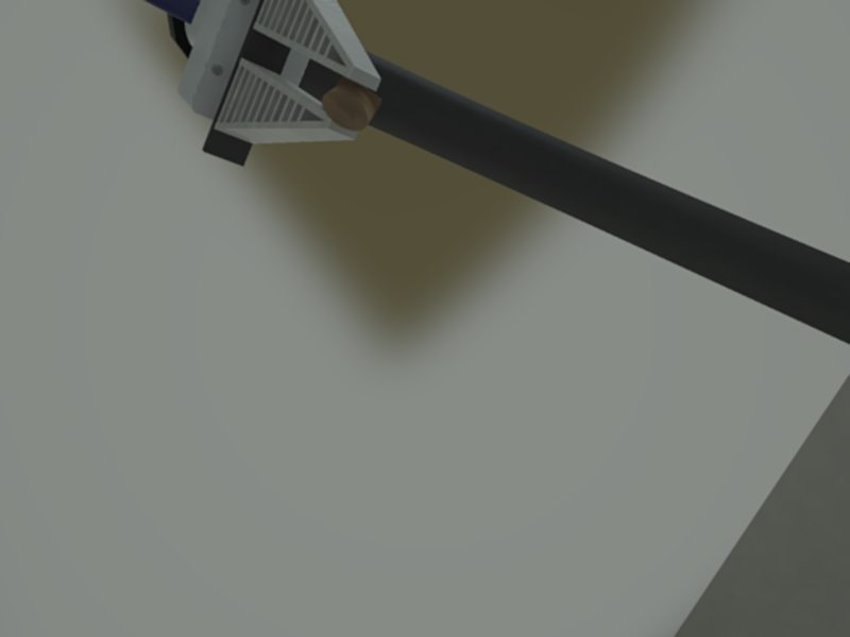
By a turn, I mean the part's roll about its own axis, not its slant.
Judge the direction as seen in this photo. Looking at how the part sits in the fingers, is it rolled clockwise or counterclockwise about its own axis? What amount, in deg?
10° clockwise
